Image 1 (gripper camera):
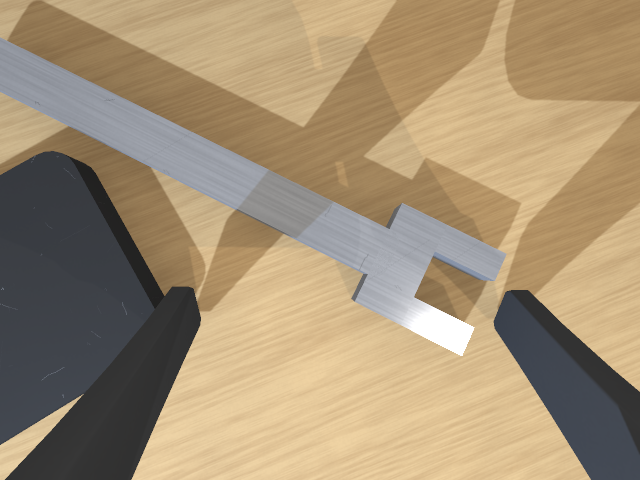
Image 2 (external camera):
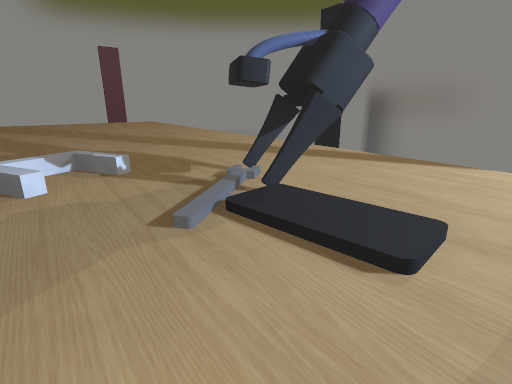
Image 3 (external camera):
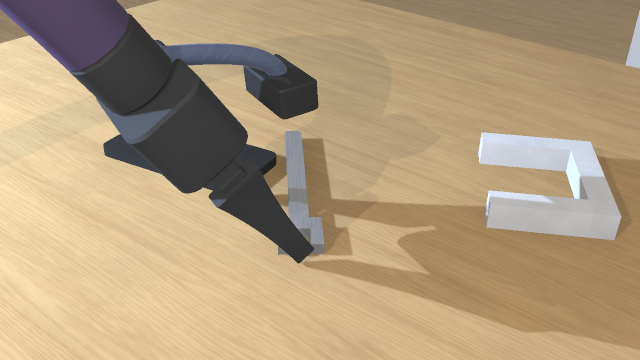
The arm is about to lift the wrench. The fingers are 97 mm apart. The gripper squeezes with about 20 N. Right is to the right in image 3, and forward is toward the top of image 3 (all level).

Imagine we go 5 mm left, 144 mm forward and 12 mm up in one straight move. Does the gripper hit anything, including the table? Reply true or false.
true
